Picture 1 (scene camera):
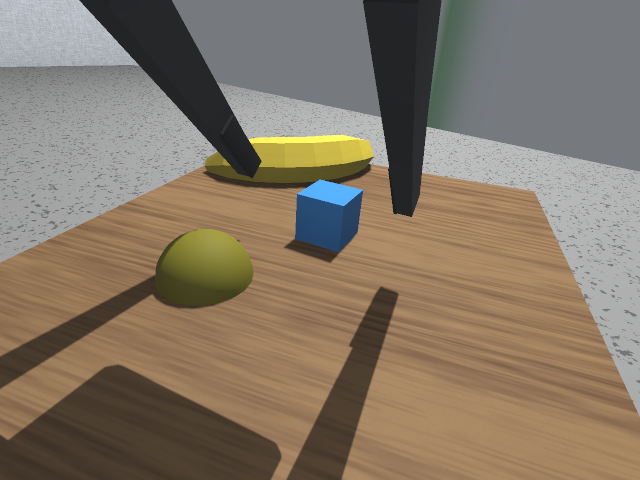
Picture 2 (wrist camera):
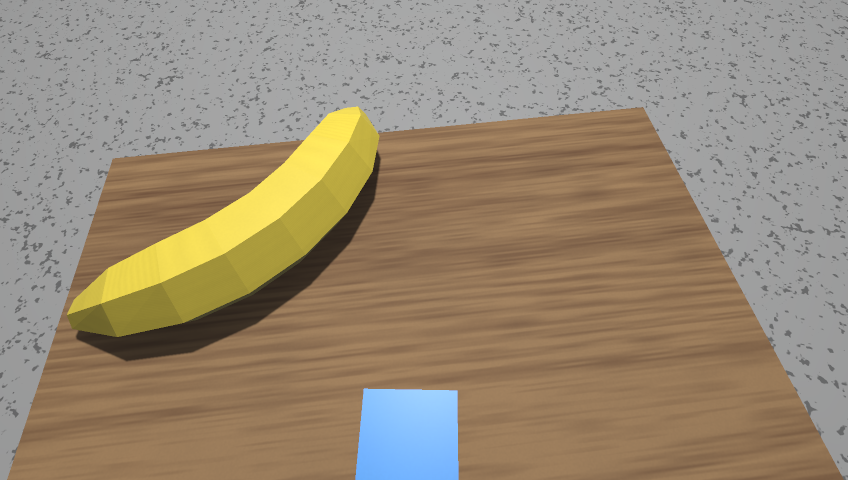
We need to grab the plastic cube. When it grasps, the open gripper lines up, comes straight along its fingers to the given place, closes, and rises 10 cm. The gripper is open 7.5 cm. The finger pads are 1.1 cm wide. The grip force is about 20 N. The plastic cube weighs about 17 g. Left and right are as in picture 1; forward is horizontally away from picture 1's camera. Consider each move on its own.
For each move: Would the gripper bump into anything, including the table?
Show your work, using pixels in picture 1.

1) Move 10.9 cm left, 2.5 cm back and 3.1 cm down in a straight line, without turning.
Path of the gripper's tip: [322, 185] to [80, 253]
Height above the table: 3.6 cm to 0.6 cm
After 7.3 cm, a finger hits the dome at [234, 260].
Answer: Yes.

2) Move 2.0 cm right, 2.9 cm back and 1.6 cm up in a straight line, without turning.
Path of the gripper's tip: [322, 185] to [375, 177]
Height above the table: 3.6 cm to 5.2 cm
Nothing is in the way.
Answer: No.

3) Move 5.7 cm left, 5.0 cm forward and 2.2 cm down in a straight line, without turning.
Path of the gripper's tip: [322, 185] to [228, 184]
Height above the table: 3.6 cm to 1.4 cm
After 3.0 cm, a finger hits the plastic cube at [344, 204].
Answer: Yes.
